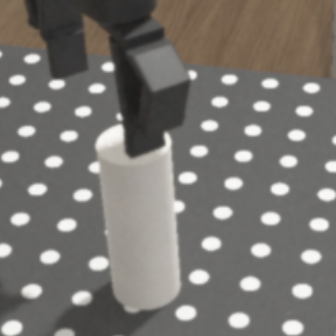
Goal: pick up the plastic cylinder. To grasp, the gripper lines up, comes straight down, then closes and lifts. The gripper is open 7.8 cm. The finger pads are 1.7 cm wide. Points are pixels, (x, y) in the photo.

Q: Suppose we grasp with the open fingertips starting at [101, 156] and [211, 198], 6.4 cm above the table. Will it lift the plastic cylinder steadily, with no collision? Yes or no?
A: No
